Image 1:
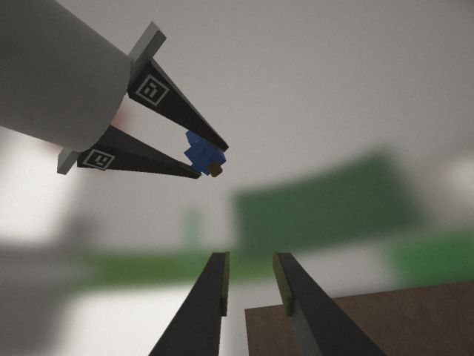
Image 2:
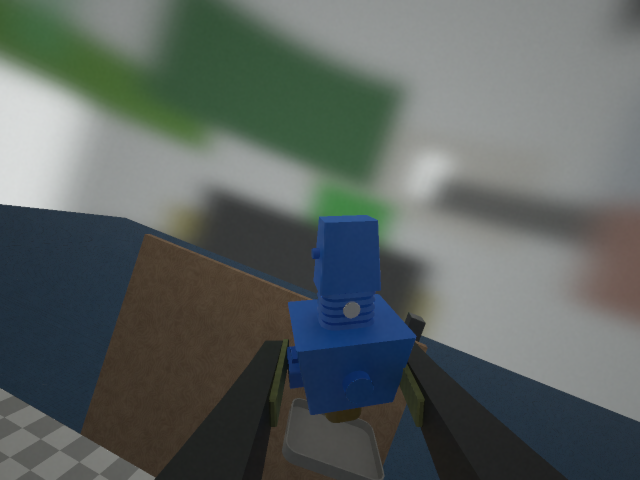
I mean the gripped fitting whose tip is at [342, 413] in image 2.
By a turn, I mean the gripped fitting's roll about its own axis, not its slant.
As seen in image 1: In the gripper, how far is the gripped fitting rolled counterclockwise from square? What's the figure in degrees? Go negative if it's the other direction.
-11
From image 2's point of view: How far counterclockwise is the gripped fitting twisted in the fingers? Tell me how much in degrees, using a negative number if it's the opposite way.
+11
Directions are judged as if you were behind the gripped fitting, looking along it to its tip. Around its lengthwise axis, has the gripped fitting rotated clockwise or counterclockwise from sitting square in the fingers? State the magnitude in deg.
Counterclockwise, 11°
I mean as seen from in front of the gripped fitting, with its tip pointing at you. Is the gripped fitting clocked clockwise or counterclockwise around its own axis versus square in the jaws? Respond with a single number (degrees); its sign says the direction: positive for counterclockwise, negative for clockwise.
-11
